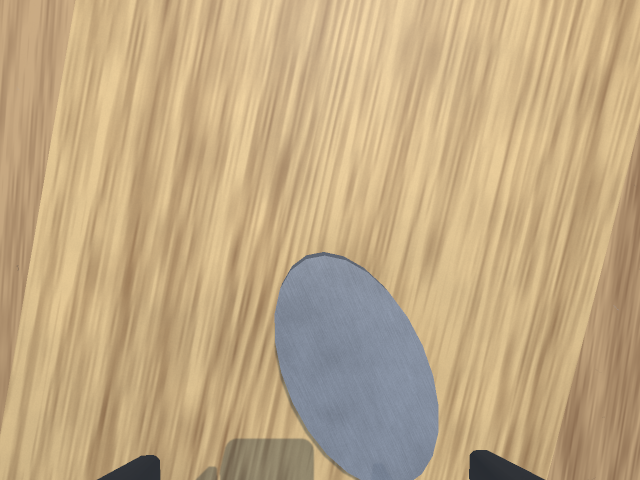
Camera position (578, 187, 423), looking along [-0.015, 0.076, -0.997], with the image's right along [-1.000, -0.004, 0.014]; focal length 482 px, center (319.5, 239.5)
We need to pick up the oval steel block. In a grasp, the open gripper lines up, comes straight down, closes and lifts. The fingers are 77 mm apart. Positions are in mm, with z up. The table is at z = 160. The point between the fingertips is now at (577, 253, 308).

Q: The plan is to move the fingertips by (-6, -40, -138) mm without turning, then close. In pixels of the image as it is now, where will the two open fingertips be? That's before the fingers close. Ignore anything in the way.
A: (252, 252) and (398, 251)

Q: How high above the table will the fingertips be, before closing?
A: 10 mm

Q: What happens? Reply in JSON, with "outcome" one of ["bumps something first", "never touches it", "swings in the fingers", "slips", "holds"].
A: {"outcome": "slips"}
